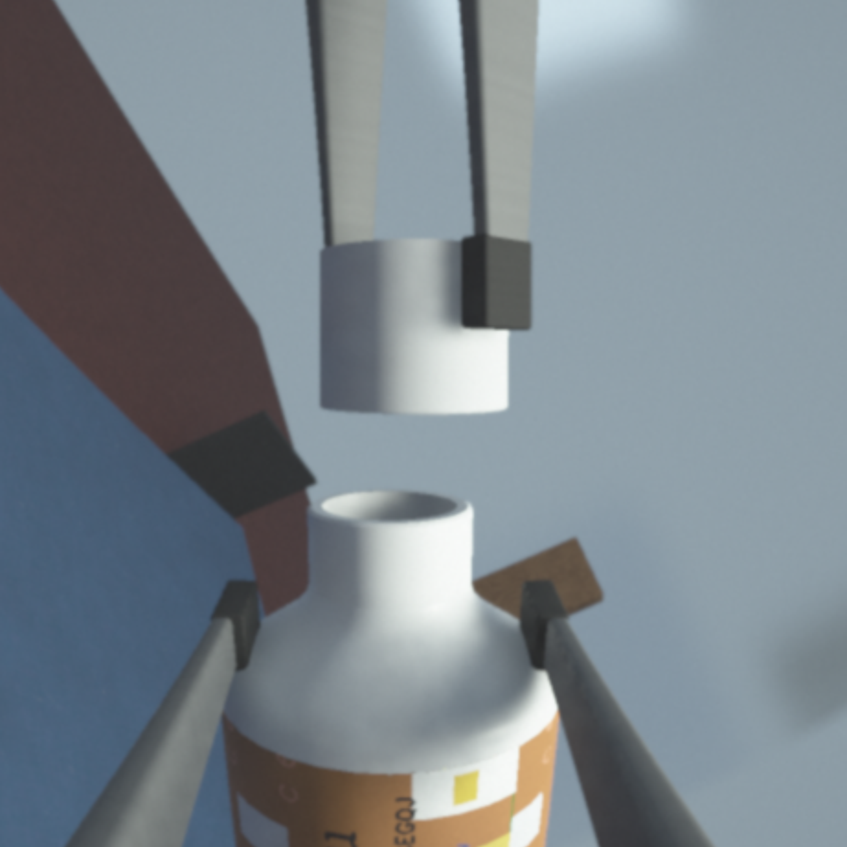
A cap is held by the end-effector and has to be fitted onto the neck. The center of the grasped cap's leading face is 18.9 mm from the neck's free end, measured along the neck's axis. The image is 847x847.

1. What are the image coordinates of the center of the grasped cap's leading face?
[413, 406]

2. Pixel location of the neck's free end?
[389, 504]

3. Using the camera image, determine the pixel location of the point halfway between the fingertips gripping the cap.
[416, 331]

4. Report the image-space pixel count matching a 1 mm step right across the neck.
5.1

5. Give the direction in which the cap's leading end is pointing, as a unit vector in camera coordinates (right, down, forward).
[0.00, 0.99, 0.13]

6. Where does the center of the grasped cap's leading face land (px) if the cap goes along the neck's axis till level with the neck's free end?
[412, 500]

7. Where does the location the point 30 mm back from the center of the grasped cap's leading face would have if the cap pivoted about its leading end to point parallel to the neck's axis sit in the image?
[413, 255]

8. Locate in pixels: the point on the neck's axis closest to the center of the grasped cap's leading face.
[389, 408]

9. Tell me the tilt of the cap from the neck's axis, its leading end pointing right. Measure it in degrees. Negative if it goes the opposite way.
0

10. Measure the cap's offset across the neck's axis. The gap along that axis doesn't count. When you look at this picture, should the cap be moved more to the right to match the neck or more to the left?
left
